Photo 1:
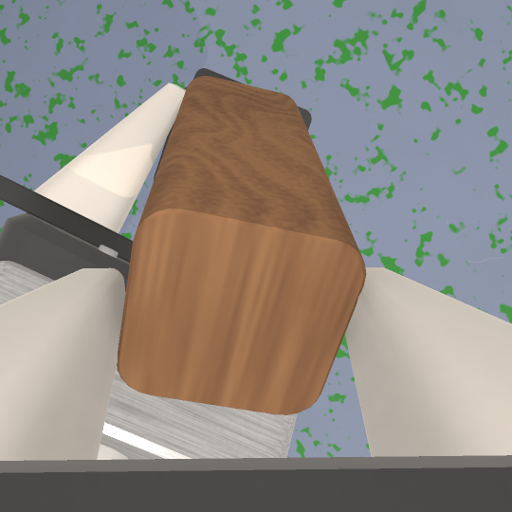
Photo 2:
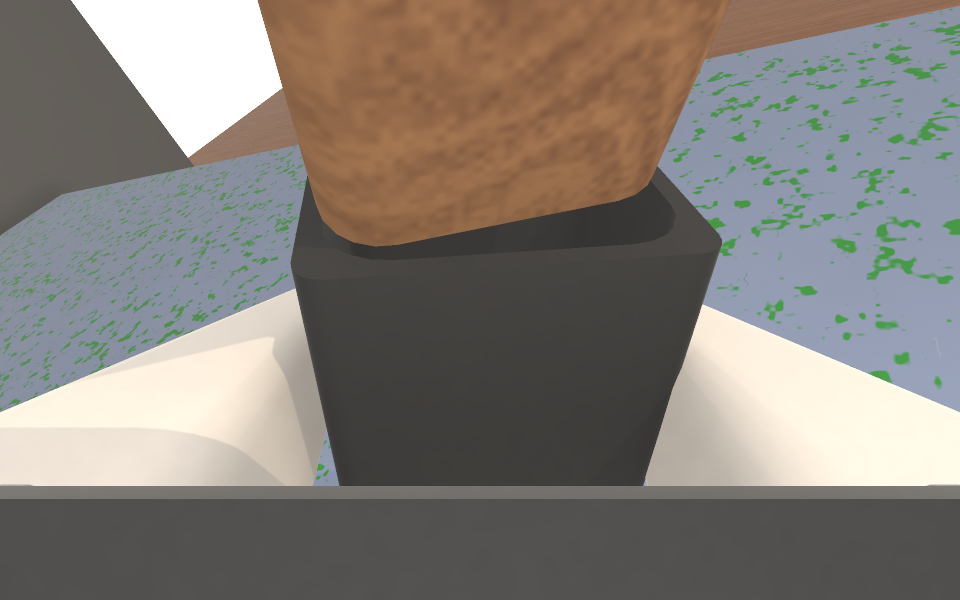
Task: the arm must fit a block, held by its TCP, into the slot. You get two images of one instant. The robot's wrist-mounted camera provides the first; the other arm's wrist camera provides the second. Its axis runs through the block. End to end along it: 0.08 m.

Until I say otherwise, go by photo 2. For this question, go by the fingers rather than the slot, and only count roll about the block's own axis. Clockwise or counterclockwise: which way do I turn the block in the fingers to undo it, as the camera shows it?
counterclockwise

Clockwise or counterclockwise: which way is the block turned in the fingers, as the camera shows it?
clockwise
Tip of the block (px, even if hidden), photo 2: (462,103)

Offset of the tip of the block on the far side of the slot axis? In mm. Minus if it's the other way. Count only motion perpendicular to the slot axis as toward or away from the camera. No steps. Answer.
1

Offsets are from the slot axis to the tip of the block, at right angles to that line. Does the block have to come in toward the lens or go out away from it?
in

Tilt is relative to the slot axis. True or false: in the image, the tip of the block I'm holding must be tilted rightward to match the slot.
True

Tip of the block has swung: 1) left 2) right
1
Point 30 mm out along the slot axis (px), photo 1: (258,144)
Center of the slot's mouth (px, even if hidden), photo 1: (236,150)
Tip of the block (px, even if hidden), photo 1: (234,141)
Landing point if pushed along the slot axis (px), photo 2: (462,162)

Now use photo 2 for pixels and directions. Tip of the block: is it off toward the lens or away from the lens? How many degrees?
Away from the lens, 21°

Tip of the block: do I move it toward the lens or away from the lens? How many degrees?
Toward the lens, 21°

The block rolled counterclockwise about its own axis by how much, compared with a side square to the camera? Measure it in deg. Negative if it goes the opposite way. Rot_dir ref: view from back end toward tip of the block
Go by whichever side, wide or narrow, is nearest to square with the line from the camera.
17
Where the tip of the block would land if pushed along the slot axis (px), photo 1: (231,142)
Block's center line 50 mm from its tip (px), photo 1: (234,225)
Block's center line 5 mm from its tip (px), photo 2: (464,53)

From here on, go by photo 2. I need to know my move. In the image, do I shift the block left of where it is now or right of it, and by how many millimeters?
Right of it, 2 mm

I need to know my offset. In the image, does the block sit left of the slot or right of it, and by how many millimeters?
Left of it, 2 mm

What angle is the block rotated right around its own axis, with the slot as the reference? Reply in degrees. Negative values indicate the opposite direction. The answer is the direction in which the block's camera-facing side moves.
9

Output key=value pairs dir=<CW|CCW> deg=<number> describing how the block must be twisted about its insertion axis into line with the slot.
dir=CW deg=9
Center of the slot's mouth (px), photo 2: (486,167)
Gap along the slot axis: 6 mm
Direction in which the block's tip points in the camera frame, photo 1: [-0.02, -0.51, 0.86]

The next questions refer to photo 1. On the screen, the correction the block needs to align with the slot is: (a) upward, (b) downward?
(b) downward

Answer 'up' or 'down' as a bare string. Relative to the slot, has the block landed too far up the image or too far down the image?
up
